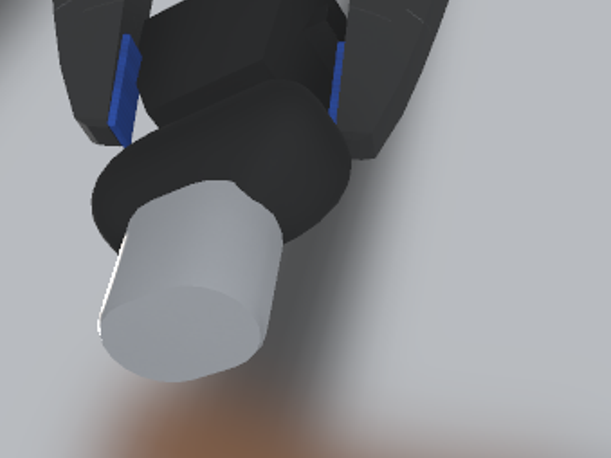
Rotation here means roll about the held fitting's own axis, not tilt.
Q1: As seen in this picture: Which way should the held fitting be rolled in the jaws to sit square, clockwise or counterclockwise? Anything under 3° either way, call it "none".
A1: clockwise
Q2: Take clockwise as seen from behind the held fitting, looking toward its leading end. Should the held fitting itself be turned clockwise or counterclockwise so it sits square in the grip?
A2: counterclockwise
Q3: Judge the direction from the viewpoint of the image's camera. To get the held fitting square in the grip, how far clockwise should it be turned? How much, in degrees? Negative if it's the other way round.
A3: 28
